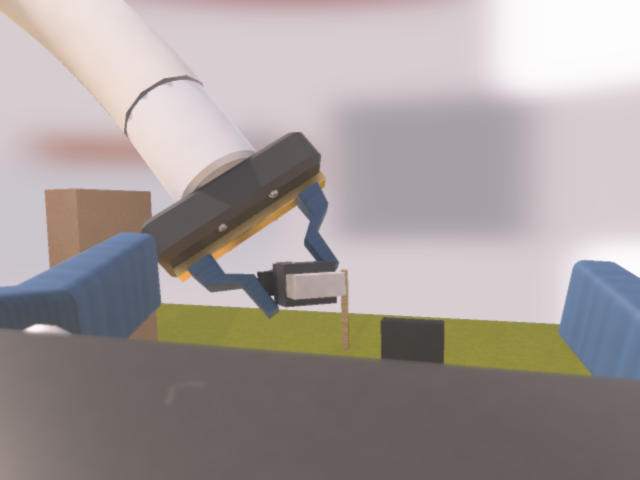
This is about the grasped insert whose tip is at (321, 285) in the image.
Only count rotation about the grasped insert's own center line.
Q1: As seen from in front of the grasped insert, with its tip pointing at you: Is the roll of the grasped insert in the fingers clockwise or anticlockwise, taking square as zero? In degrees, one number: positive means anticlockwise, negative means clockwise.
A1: -32

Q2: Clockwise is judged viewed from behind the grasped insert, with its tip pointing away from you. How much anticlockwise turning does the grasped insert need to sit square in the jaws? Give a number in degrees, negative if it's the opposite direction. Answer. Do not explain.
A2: -32

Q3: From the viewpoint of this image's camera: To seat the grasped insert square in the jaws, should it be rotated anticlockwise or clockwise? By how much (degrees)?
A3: anticlockwise, 32 degrees
